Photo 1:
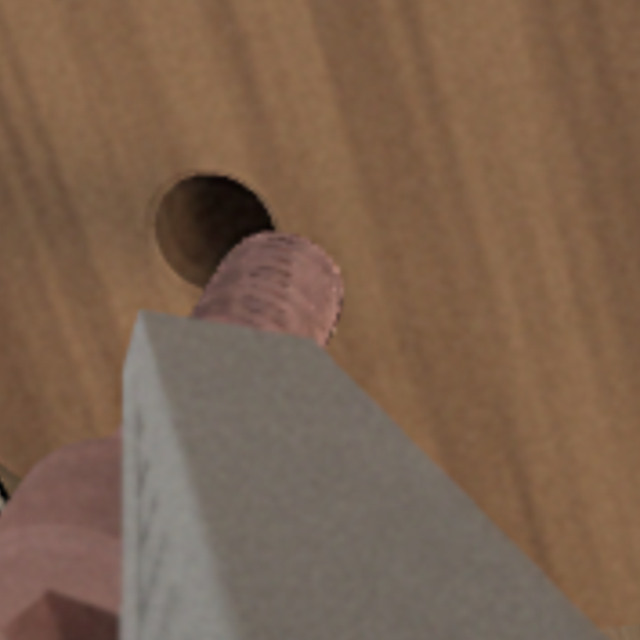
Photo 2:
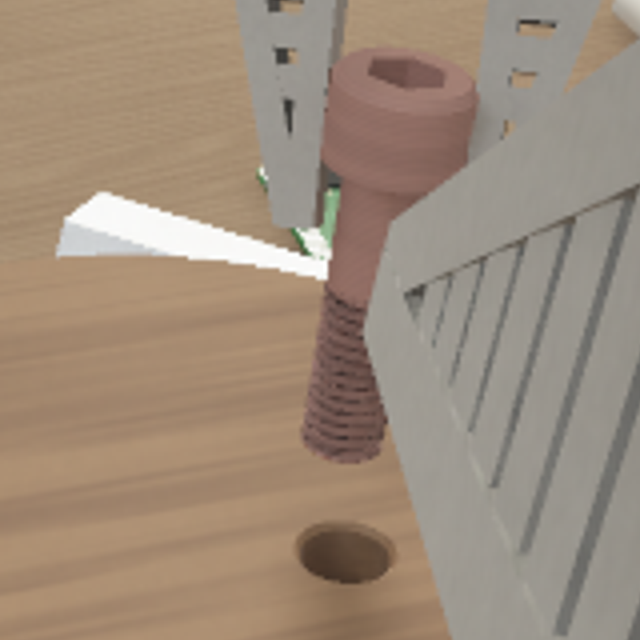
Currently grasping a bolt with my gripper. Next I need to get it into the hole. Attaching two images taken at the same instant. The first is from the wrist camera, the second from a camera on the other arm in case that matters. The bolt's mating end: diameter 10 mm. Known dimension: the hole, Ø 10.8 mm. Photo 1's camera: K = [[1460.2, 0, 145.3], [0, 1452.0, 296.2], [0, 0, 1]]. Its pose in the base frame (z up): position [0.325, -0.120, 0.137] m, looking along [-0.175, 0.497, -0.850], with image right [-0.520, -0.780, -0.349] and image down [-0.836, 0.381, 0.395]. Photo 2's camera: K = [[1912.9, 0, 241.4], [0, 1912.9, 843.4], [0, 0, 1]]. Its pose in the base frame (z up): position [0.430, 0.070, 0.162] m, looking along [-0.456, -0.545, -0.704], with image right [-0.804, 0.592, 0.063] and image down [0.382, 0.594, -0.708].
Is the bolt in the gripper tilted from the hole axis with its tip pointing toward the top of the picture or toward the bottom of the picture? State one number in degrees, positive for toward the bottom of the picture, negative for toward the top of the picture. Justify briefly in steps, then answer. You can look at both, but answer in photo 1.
Tip at [283, 286]
30 mm back along its center line: [161, 510]
If it were straight, that would be at [146, 482]
The difference has a component of 25.7 px toward the bottom of the picture
At about 14.22 px/mm, that's 25.7 / 14.22 = 1.8 mm
Its tail end leans asin(1.8 / 30) = 3° that way, so its tip points toward the top of the picture
So: -3
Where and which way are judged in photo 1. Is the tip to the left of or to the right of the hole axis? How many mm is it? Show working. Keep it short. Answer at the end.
Tip at [283, 286], hole at [211, 237]
Gap along the axis ≈ 9.2 mm
Pushed straight in, it lands at [313, 243]
Its miss has a component of 102.5 px to the right
Scale that way ≈ 11.7 px/mm
Offset = 102.5 / 11.7 = 8.8 mm
So: right, 8.8 mm
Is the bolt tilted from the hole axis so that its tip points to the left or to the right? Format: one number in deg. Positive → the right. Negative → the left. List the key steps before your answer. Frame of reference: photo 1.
Tip at [283, 286]
30 mm back along its center line: [161, 510]
If it were straight, that would be at [146, 482]
The difference has a component of 14.1 px to the right
At about 16.14 px/mm, that's 14.1 / 16.14 = 0.9 mm
Its tail end leans asin(0.9 / 30) = 2° that way, so its tip points to the left
So: -2
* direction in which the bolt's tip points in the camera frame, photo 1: [0.32, -0.45, 0.83]
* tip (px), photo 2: [341, 442]
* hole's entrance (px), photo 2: [345, 551]
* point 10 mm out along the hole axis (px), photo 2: [354, 480]
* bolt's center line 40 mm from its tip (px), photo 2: [401, 106]
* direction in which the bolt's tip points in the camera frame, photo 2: [-0.12, 0.73, 0.68]
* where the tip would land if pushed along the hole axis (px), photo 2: [333, 508]
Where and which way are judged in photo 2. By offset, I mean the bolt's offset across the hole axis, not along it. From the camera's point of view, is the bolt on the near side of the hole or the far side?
The far side.
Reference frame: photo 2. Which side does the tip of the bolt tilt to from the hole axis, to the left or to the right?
left
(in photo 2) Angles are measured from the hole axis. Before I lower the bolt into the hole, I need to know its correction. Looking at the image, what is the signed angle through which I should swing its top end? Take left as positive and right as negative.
3°
